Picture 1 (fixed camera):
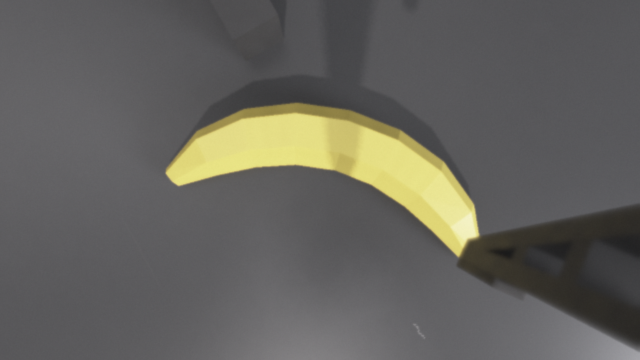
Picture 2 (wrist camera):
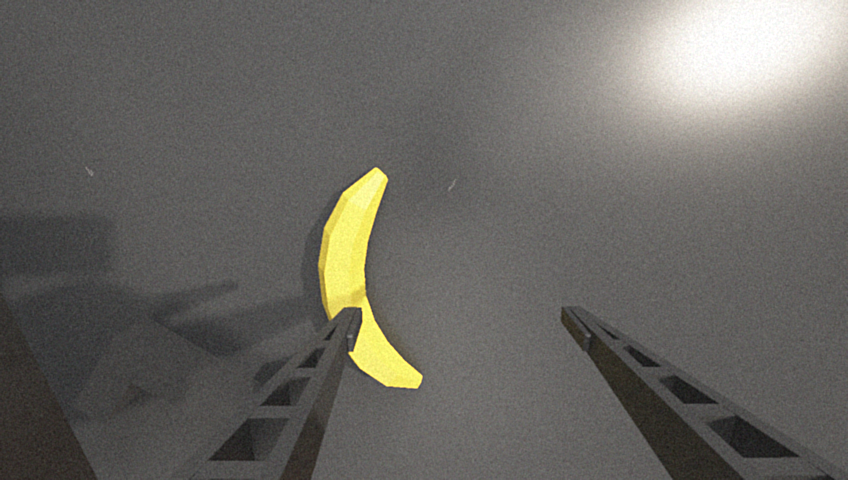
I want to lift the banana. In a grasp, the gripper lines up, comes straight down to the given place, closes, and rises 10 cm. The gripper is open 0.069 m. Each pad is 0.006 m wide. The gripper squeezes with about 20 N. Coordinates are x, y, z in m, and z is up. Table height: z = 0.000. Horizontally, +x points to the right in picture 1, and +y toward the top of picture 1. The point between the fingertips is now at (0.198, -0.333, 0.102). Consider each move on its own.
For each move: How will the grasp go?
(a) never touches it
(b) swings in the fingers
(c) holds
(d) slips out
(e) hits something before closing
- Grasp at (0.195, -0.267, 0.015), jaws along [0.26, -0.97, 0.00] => d
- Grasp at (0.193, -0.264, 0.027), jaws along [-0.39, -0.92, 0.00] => a
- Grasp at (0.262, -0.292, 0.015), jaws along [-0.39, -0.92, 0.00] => a
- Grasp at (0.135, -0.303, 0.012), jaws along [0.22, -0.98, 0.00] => e
